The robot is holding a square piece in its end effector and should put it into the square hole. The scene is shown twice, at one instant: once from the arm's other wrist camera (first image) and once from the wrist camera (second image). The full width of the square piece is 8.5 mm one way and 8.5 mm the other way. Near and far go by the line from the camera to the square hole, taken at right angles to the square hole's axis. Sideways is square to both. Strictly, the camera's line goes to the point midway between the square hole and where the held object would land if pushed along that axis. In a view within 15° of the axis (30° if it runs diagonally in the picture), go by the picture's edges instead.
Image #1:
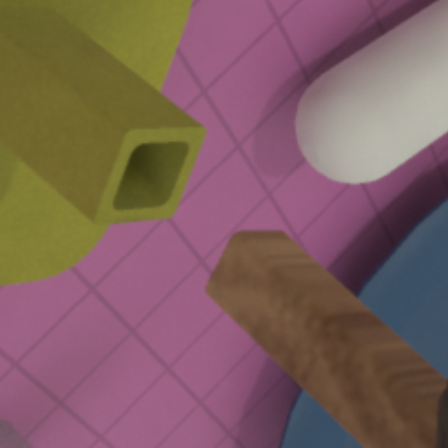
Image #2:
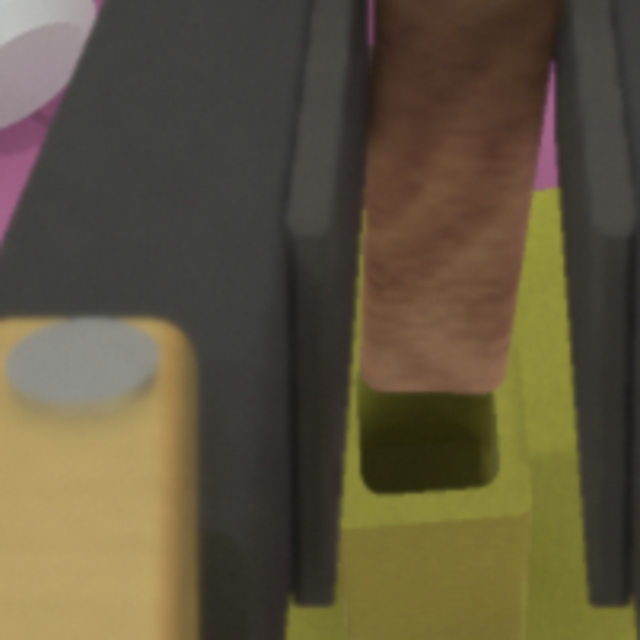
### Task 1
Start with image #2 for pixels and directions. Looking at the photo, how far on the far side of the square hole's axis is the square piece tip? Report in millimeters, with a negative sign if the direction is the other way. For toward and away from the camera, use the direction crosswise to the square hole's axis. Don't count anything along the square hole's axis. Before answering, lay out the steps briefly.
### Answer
Image #2: leading end at [433, 321], square hole at [427, 421]
Image #1: leading end at [243, 260], square hole at [151, 175]
Let g be the gap along the axis, d the offset away from image #2's camera, and s the offset to the right in image #2
s ≈ 0.5 mm
In image #2 it looks 5.5 mm out along the axis: 0.35 g + 0.94 d = 5.5
In image #1 it looks 13.5 mm out along the axis: 0.79 g + 0.54 d + 0.29 s = 13.5
Solving: g = 17.3 mm, d = -0.6 mm
Final answer: -0.6

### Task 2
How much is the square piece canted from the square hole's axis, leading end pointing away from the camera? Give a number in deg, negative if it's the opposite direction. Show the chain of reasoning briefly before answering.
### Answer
If it were straight, the square piece would be seen about 23° from end-on
It's seen about 21° from end-on
Its back end leans 23 - 21 = 2° towards the camera, so its leading end points away from the camera
Final answer: 2

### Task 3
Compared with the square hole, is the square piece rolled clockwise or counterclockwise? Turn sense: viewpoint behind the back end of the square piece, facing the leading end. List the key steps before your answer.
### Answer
Across its leading end, its midline runs from [361, 320] to [505, 322]
Matched to the square hole, that would run from [361, 325] to [505, 317]
So it's rolled about 4° clockwise
Final answer: Clockwise

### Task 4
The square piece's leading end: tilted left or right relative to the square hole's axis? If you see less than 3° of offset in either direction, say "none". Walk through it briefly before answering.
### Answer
Leading end at [433, 321]
30 mm back along its center line: [453, 97]
If it were straight, that would be at [428, 81]
The difference has a component of 24.3 px right
At about 19.78 px/mm, that's 24.3 / 19.78 = 1.2 mm
Its back end leans asin(1.2 / 30) = 2° that way, so its leading end points left
Final answer: none

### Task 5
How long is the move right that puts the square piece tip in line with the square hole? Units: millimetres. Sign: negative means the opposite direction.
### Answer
-0.5

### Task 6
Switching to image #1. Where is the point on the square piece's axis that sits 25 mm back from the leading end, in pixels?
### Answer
[394, 402]

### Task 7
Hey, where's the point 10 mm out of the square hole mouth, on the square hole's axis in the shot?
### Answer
[207, 221]

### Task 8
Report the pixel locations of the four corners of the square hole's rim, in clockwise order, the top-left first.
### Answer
[134, 143], [192, 140], [167, 206], [109, 211]

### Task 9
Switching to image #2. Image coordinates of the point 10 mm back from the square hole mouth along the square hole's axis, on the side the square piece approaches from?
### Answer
[425, 360]

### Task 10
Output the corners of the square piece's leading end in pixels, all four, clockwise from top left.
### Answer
[363, 250], [504, 252], [506, 395], [359, 392]

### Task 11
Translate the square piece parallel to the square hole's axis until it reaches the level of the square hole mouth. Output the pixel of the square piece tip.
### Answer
[435, 429]

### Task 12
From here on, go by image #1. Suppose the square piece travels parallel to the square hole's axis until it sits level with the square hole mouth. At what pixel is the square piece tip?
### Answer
[146, 179]

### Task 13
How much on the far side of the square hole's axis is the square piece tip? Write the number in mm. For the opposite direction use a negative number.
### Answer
-0.2

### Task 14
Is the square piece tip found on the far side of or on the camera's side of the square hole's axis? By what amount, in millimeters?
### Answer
Camera's side, 0.2 mm

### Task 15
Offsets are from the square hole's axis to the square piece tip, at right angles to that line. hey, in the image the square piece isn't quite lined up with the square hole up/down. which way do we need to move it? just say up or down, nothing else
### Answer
up

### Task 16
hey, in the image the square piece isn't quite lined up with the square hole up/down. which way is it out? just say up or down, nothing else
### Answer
down
